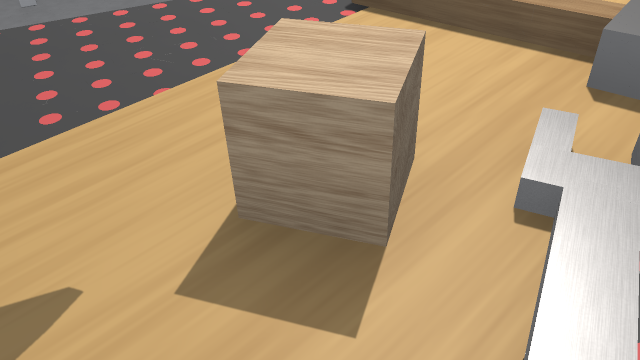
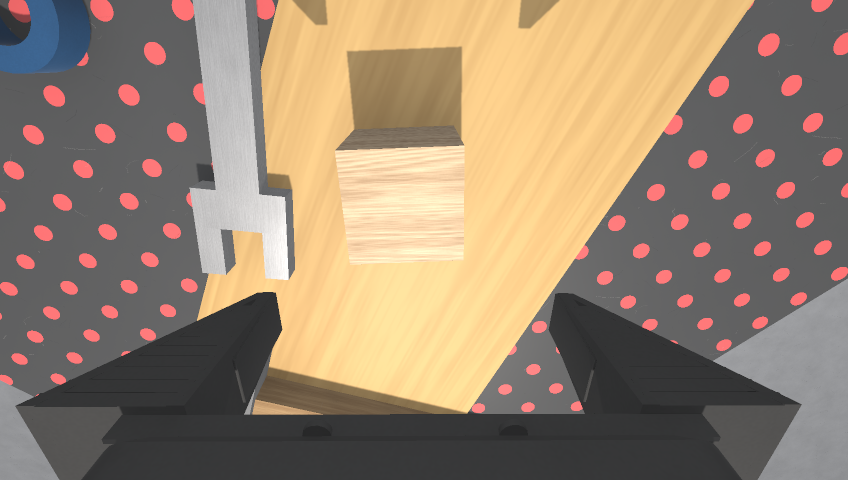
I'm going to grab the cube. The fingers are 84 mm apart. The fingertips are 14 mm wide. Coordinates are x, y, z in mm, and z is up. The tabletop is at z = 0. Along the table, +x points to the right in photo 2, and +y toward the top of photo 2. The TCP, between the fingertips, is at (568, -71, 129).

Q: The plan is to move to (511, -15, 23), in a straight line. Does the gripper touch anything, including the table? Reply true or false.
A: true

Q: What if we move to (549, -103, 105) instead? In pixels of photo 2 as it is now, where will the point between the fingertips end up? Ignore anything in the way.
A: (369, 343)

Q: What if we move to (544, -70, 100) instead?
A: (352, 264)

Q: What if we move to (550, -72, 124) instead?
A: (359, 303)

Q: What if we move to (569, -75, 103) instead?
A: (418, 279)

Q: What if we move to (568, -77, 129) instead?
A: (416, 326)

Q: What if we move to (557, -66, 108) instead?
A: (384, 265)

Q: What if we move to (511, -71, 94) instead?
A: (269, 259)
